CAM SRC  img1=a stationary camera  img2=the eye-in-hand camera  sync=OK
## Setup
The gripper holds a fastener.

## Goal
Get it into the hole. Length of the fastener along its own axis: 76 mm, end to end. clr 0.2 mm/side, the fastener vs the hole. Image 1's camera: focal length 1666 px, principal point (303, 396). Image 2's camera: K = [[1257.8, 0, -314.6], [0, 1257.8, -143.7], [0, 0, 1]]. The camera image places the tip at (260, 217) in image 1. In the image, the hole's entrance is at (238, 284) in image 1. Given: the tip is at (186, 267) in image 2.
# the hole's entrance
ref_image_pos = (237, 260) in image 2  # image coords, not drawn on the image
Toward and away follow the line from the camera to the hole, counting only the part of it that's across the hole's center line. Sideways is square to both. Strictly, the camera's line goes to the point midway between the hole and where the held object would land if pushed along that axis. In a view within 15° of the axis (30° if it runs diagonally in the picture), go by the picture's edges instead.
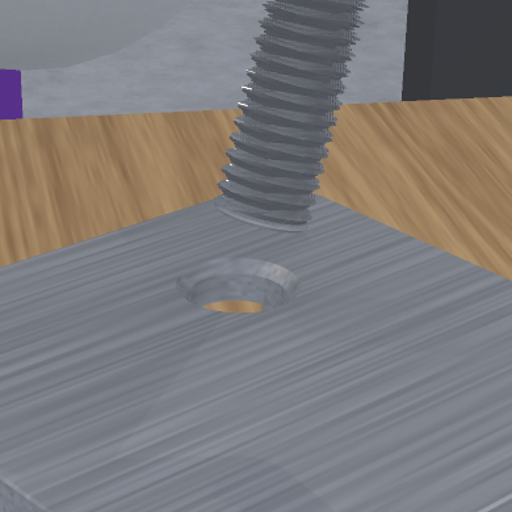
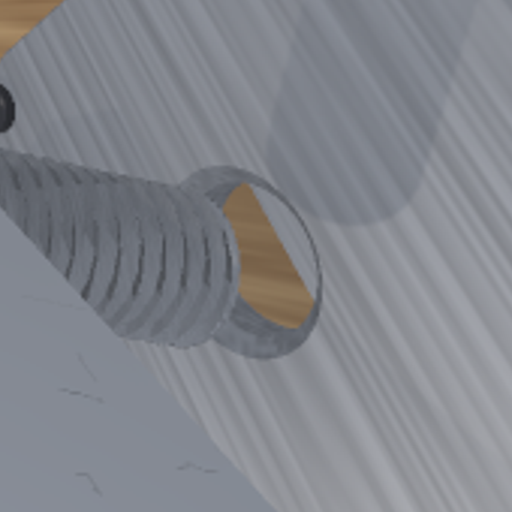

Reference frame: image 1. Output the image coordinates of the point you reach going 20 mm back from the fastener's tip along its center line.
(292, 93)

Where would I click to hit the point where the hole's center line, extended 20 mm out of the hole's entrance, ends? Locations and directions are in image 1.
(240, 170)

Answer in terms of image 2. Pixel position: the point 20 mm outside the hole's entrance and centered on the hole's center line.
(104, 289)

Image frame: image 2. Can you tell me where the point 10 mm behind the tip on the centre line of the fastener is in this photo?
(104, 251)

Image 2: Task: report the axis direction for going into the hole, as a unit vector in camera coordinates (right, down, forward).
[0.88, 0.00, 0.47]

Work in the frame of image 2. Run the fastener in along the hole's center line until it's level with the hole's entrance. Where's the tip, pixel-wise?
(279, 247)

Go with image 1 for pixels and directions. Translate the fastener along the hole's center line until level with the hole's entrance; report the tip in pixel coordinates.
(258, 298)

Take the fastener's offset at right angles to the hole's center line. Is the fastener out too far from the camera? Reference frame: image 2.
No

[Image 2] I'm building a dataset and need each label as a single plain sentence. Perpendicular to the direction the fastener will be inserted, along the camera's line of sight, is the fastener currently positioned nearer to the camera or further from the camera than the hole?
It is positioned nearer to the camera.

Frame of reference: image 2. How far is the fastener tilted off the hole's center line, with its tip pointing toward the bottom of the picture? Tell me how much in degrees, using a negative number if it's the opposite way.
17

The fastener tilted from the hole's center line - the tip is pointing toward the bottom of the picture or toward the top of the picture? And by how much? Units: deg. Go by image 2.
17° down

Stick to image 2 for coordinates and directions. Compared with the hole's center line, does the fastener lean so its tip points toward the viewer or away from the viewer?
toward

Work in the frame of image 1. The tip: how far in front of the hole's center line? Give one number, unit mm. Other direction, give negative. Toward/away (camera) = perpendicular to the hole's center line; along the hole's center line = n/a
4.9
